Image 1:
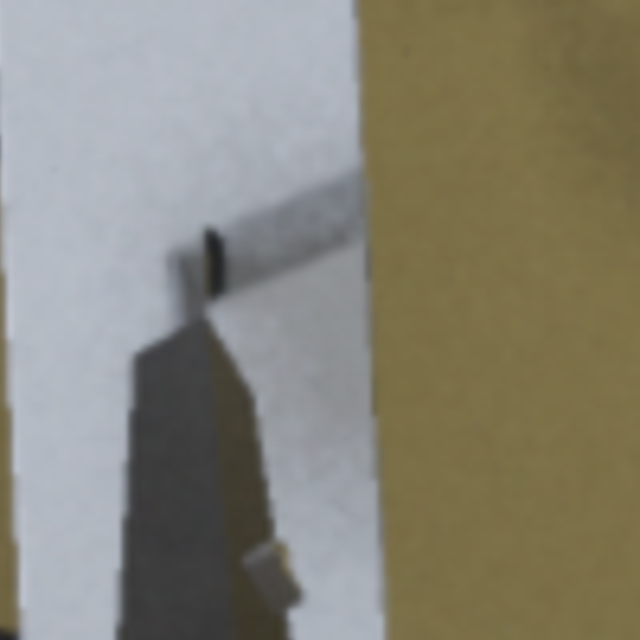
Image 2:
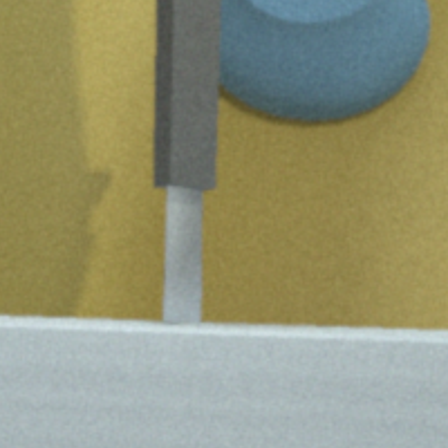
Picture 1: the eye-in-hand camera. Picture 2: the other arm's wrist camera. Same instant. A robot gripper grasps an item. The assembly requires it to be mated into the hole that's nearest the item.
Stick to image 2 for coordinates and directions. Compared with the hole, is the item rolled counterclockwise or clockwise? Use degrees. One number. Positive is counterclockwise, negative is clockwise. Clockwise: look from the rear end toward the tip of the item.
27.5
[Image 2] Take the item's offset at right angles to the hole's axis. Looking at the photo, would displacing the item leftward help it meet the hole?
Yes
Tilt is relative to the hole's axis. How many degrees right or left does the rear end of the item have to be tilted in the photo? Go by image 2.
2.6° left.
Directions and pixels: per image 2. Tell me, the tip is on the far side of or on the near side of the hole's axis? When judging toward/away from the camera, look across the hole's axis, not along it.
near side
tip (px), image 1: (188, 278)
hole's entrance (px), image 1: (215, 264)
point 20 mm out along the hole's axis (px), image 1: (226, 401)
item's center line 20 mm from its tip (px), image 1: (196, 437)
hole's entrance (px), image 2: (174, 324)
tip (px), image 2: (180, 322)
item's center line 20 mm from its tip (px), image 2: (185, 119)
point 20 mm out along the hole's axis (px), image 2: (171, 124)
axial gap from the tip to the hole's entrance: 0.2 mm
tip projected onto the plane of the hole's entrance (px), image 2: (180, 325)
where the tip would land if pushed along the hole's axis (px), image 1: (188, 277)
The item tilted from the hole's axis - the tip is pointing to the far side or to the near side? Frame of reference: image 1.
near side
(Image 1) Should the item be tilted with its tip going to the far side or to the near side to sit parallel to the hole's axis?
far side
